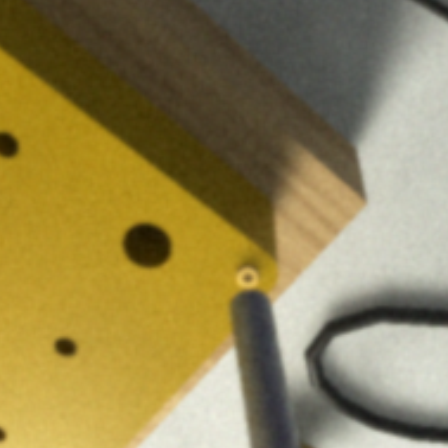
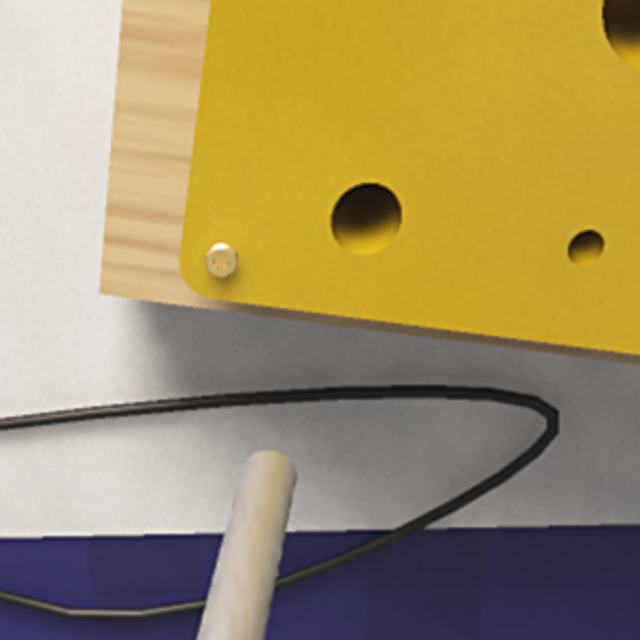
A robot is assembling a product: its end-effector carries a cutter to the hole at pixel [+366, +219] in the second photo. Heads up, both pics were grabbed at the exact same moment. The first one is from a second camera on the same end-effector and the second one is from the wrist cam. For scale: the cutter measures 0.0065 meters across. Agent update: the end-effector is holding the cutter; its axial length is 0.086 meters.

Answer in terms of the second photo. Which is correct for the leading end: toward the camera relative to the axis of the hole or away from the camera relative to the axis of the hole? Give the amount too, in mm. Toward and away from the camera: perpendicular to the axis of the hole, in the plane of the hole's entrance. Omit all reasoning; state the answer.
Away, 16 mm
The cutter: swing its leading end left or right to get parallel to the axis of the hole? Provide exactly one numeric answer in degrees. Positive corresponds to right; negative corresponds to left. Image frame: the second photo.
-6
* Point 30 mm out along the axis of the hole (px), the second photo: (376, 326)
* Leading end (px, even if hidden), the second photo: (269, 472)
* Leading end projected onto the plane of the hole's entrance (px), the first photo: (247, 202)
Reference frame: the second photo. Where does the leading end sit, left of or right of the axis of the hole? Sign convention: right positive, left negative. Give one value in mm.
-12
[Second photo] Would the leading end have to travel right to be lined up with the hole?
Yes
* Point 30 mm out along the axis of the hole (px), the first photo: (136, 342)
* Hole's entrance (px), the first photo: (147, 246)
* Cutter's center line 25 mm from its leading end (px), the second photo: (240, 599)
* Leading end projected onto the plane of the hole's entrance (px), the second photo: (273, 345)
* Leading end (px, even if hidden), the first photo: (250, 304)
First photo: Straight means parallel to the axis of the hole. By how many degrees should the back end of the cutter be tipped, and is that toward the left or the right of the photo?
5°, toward the left.
